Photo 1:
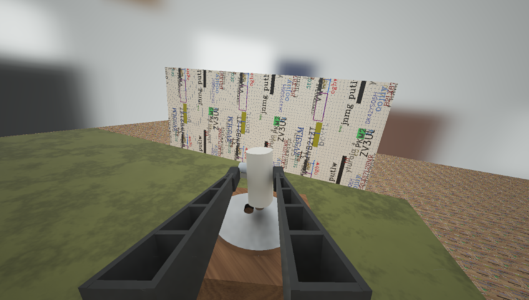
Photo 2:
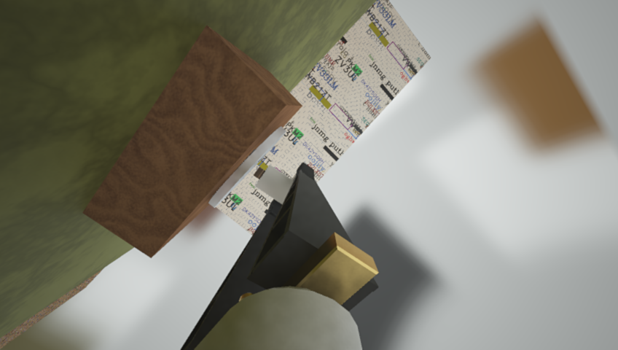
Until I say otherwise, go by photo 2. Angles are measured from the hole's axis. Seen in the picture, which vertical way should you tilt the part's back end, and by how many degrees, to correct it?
Down, 7°
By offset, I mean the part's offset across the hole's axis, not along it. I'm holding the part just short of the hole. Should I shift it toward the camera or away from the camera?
I should shift it toward the camera.
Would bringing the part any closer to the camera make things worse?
No
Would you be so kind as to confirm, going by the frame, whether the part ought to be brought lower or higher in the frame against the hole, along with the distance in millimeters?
Higher, 10.2 mm
